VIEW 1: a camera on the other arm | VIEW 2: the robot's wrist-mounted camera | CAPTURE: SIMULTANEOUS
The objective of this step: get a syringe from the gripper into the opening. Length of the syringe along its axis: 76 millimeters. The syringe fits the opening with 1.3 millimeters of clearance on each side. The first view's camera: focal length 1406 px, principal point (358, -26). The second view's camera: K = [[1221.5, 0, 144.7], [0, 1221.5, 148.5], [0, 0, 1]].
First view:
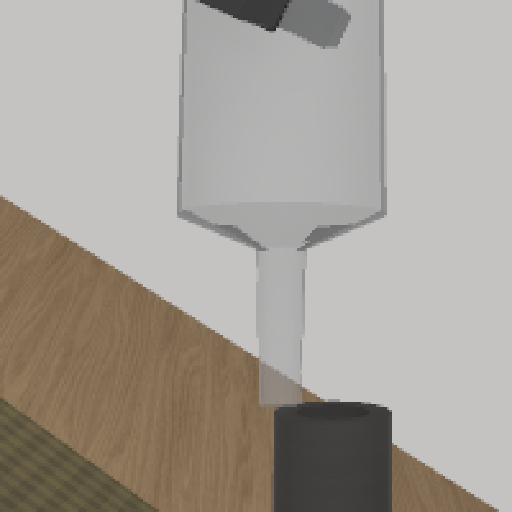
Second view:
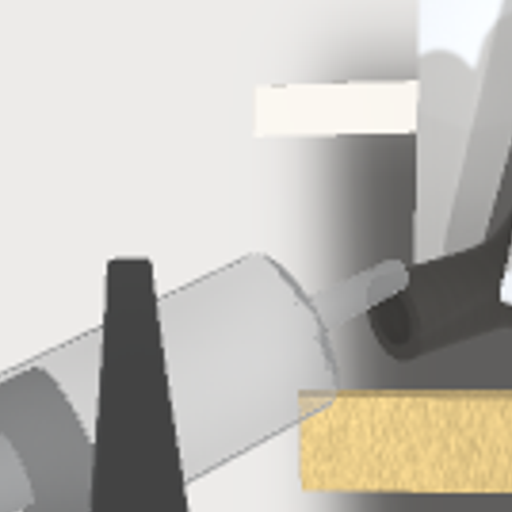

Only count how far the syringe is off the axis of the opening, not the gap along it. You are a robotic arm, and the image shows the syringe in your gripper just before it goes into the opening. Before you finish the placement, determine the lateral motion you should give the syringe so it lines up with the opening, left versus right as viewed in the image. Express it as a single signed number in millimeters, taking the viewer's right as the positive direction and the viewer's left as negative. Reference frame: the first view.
+4.7 mm

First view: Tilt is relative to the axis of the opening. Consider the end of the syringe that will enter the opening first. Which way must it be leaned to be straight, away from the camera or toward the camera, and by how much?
Away from the camera, 9.7°

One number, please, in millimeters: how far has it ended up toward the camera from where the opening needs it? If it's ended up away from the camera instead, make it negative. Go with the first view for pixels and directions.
+7.2 mm

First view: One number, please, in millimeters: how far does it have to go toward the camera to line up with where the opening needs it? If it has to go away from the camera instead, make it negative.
-7.2 mm
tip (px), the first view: (279, 405)
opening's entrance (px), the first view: (332, 411)
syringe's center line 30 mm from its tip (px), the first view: (282, 66)
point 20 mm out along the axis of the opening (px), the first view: (333, 191)
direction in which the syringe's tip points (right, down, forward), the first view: [0.01, 0.96, -0.29]
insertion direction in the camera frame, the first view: [0.00, 0.99, -0.12]
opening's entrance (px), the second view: (393, 318)
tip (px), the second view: (399, 272)
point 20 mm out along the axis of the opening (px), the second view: (252, 362)
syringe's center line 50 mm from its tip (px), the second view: (13, 470)
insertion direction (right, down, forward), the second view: [0.89, -0.20, 0.41]
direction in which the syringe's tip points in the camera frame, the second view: [0.85, -0.36, 0.38]
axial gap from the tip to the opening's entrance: 1.9 mm
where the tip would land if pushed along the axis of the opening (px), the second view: (412, 269)
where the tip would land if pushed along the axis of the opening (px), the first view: (279, 427)

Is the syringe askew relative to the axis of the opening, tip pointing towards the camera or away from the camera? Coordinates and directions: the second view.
towards

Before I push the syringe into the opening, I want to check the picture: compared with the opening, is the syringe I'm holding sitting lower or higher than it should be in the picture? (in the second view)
higher
